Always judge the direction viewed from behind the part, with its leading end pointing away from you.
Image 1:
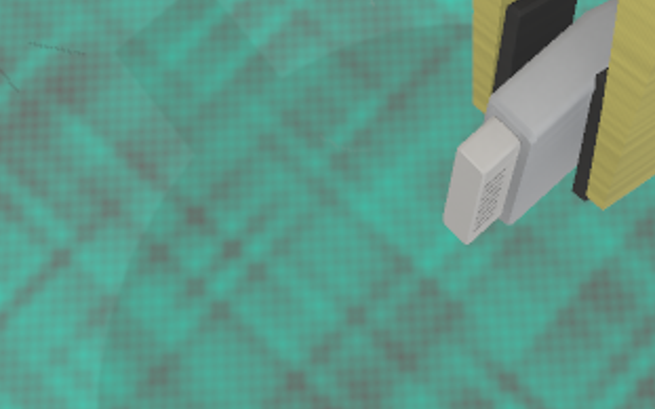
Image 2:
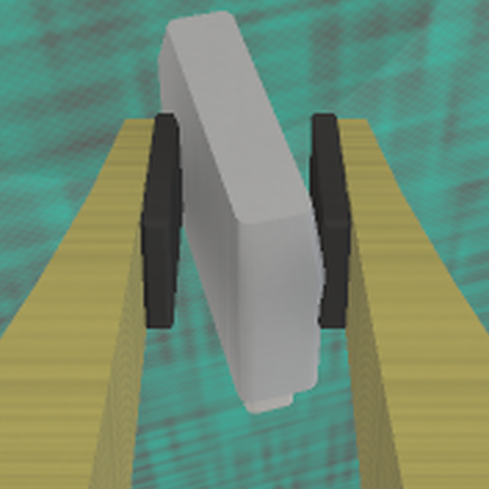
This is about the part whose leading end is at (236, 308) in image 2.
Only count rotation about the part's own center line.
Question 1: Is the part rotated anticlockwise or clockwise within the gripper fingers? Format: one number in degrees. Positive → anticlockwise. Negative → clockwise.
+16
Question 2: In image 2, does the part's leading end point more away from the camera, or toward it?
away
